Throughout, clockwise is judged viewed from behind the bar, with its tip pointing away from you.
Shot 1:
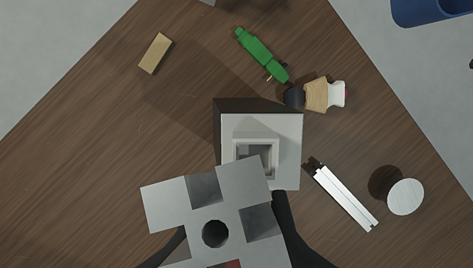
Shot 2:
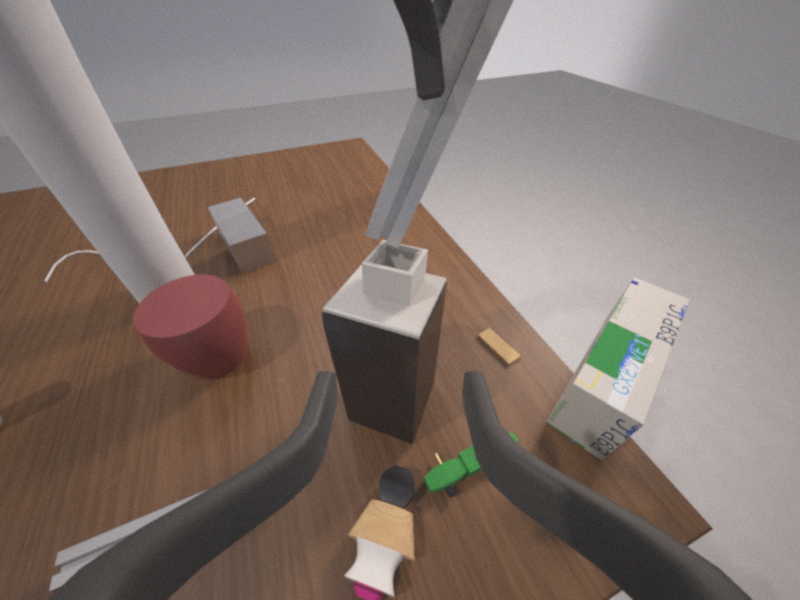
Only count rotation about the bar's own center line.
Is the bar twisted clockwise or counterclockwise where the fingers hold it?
Counterclockwise
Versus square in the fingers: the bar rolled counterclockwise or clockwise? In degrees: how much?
16° counterclockwise
